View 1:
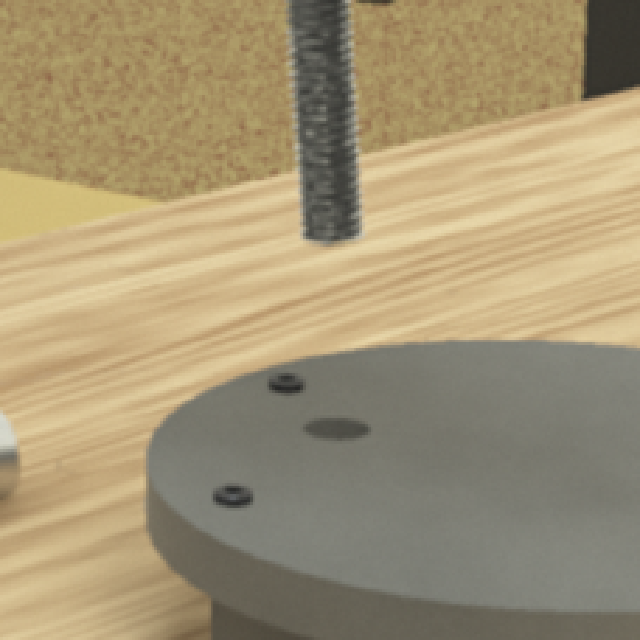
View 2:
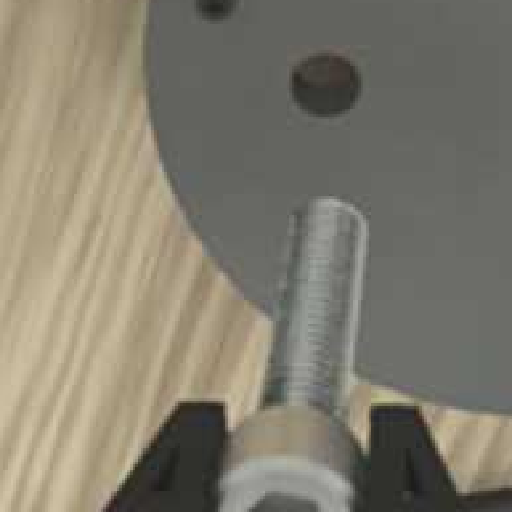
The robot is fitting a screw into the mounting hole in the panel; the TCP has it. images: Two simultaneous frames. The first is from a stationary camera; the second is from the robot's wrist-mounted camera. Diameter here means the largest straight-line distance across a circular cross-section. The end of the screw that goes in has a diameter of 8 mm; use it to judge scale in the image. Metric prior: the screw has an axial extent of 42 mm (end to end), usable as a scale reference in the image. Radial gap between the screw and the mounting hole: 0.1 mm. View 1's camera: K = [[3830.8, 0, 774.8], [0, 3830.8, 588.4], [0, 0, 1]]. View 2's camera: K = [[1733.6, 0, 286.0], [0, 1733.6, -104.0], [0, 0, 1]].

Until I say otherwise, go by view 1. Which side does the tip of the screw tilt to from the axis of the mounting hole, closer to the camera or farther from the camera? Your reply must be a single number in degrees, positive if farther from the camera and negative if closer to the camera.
-1

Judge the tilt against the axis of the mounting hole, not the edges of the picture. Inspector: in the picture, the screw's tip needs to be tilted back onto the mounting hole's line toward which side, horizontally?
Left

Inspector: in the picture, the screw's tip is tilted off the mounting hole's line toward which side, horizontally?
Right

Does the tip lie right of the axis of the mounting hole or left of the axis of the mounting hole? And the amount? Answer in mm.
1.0 mm left

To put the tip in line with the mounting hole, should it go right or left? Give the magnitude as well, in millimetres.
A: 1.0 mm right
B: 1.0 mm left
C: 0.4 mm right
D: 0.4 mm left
A

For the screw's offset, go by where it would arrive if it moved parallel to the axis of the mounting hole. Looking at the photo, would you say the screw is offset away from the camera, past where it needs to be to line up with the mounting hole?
No

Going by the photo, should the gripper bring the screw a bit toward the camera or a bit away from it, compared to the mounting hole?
A bit away from the camera, 2.8 mm.
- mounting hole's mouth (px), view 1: (336, 428)
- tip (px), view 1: (332, 238)
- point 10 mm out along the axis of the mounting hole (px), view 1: (338, 351)
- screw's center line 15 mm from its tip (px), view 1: (325, 116)
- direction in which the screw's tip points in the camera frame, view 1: [0.02, 0.94, 0.35]
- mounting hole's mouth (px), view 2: (325, 85)
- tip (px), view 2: (329, 229)
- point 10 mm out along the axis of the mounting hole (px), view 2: (326, 129)
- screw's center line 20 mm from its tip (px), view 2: (311, 352)
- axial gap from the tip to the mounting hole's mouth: 25.1 mm
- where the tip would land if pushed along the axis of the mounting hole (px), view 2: (328, 108)
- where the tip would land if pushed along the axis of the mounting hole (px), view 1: (328, 436)
